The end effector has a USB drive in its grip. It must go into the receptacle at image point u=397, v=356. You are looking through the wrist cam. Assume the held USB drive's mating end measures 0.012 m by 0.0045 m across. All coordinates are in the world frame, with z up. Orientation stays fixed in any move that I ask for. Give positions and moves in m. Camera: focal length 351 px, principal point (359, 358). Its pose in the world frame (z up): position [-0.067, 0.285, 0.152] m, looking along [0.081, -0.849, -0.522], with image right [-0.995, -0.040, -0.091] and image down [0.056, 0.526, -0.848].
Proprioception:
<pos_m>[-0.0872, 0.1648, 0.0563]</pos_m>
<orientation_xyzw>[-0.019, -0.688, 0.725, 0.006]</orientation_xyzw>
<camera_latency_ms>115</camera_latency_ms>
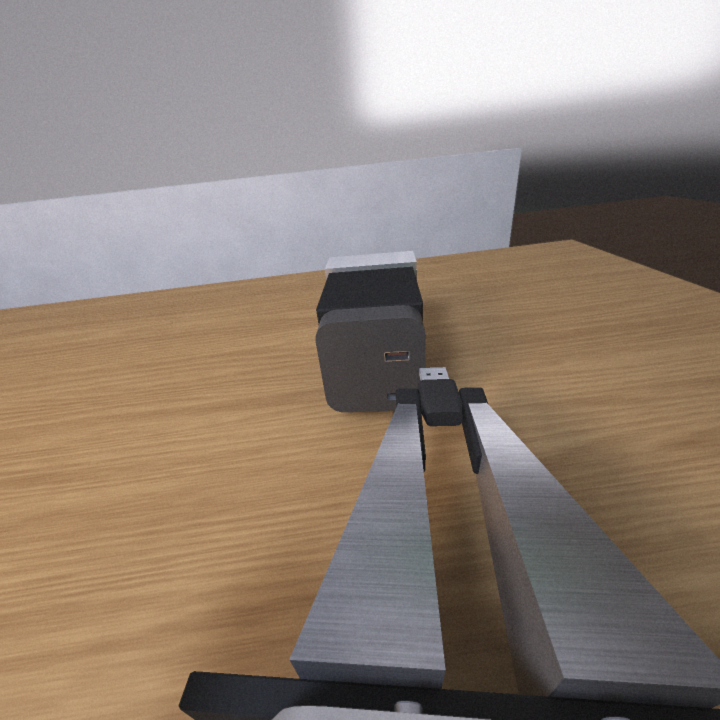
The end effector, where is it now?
[-0.0872, 0.1648, 0.0563]
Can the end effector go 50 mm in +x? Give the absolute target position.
[-0.0372, 0.1648, 0.0563]
